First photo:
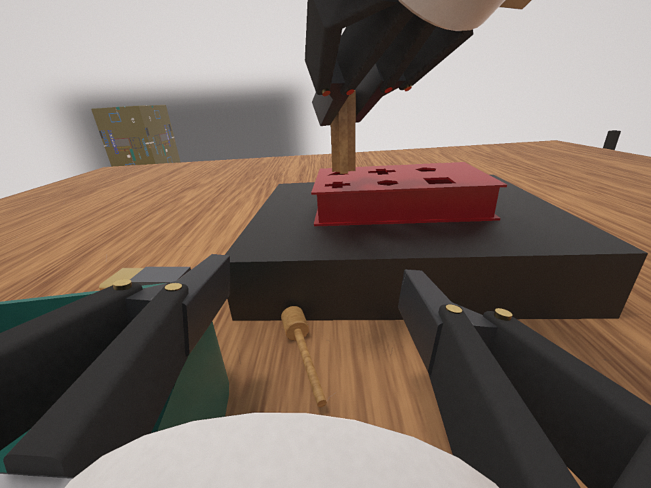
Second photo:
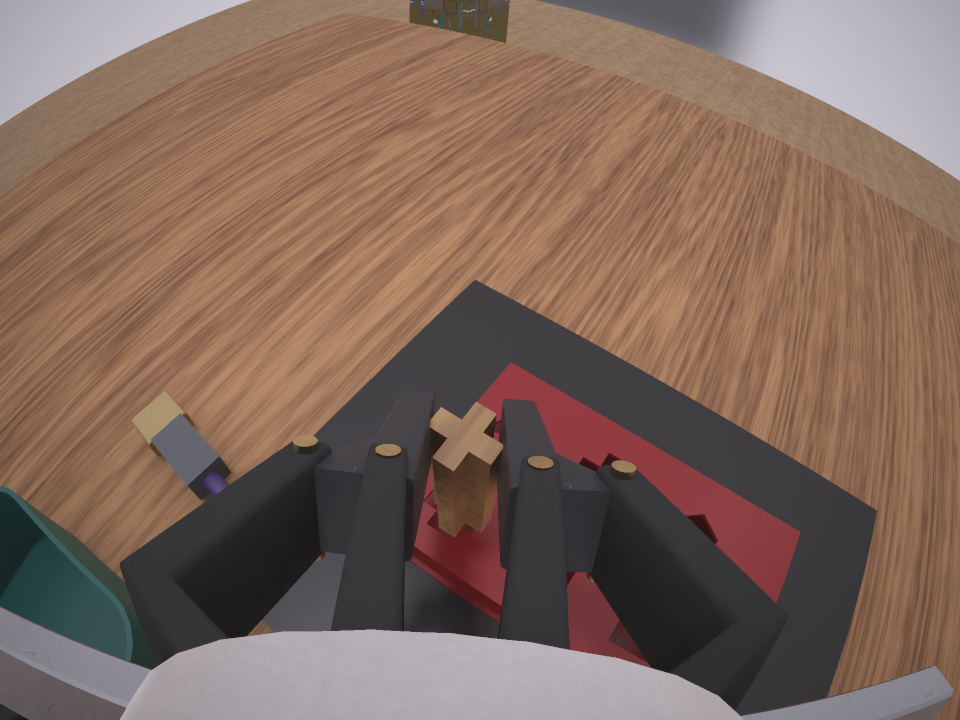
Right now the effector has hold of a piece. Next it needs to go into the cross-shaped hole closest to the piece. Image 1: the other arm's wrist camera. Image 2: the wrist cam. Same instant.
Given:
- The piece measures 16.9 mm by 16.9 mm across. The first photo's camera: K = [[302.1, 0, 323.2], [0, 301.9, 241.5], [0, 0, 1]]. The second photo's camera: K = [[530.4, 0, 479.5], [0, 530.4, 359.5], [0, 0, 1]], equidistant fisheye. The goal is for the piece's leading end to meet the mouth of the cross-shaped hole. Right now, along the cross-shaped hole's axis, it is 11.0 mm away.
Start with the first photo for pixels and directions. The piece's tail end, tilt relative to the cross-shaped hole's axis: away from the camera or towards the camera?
towards
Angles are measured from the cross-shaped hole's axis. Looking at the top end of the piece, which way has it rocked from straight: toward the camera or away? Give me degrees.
Toward the camera, 3°
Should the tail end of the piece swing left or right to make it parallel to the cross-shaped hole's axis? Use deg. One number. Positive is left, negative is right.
1
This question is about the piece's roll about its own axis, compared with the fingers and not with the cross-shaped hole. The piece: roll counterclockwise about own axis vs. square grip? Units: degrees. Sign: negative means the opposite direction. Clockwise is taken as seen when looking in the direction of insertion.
-30
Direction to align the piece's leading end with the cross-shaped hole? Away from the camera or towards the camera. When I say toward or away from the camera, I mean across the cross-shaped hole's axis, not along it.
away
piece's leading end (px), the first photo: (343, 170)
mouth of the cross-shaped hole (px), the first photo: (337, 184)
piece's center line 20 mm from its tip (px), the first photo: (343, 141)
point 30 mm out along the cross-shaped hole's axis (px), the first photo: (335, 143)
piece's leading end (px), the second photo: (462, 510)
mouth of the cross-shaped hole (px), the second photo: (453, 508)
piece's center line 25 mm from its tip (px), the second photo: (463, 480)
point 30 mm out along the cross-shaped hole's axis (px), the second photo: (455, 468)
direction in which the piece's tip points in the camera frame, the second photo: [-0.04, 0.57, 0.82]
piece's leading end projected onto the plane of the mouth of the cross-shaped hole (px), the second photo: (461, 523)
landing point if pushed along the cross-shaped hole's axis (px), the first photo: (344, 185)
